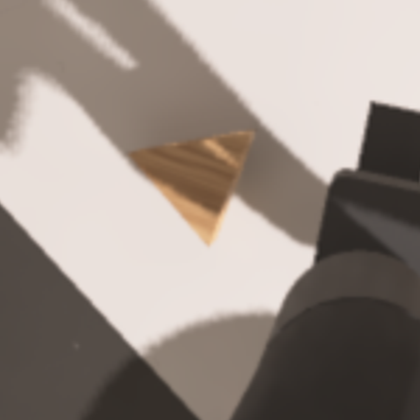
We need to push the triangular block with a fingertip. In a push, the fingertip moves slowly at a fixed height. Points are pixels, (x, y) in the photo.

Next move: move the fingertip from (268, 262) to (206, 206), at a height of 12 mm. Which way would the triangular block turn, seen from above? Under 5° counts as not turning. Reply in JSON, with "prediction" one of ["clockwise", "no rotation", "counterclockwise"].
{"prediction": "clockwise"}
